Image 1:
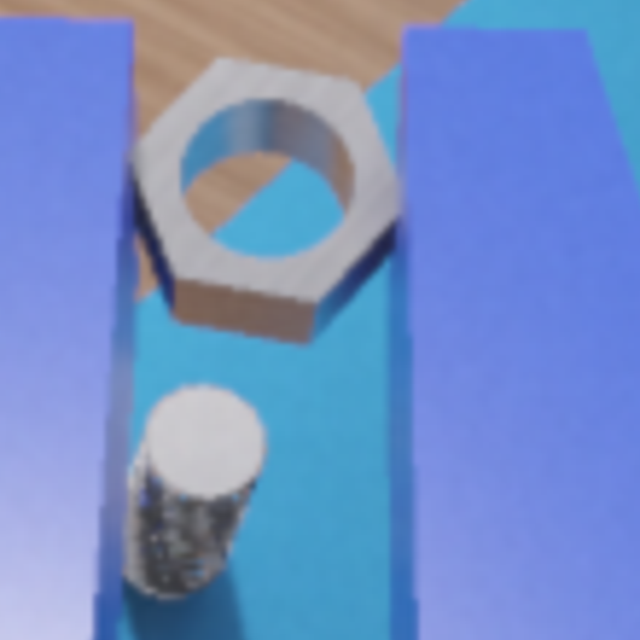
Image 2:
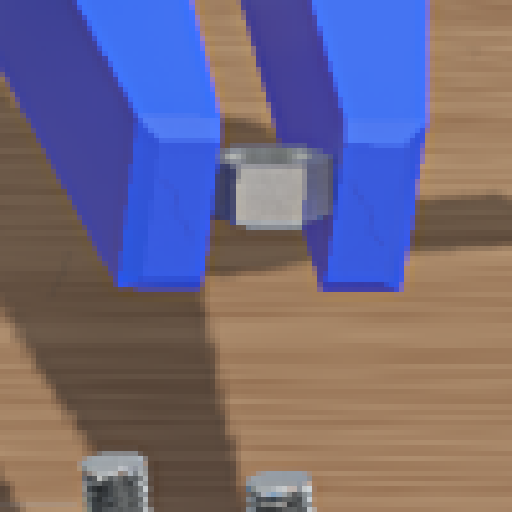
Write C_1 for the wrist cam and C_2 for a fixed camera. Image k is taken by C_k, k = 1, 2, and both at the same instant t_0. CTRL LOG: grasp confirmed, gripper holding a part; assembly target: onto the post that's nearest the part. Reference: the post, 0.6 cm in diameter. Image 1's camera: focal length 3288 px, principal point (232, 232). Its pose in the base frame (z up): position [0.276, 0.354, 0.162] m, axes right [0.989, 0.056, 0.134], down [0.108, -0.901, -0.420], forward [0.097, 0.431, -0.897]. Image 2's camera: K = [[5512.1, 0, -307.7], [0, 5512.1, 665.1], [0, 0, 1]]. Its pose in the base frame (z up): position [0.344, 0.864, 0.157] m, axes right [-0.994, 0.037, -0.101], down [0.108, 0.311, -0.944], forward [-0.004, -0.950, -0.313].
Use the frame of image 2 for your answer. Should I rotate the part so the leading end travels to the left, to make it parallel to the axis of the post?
no
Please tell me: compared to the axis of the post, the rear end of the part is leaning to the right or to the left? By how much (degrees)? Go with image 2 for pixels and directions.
5 deg right
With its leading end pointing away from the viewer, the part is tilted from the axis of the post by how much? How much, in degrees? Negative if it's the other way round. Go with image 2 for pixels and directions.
-2
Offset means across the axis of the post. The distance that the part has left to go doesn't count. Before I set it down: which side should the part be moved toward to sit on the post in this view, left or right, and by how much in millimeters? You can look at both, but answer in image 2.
Left, 1 millimeter
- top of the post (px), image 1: (205, 441)
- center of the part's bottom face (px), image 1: (260, 229)
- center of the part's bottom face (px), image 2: (268, 215)
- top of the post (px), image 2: (278, 479)
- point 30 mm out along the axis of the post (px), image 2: (253, 138)
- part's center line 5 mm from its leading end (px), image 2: (269, 157)
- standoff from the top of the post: 23 mm
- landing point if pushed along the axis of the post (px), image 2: (286, 478)
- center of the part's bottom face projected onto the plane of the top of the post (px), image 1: (190, 439)
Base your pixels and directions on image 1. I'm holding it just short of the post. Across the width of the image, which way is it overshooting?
To the left.
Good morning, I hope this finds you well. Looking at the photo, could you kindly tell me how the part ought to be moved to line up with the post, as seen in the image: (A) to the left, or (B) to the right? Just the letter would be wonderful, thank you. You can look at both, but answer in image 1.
B
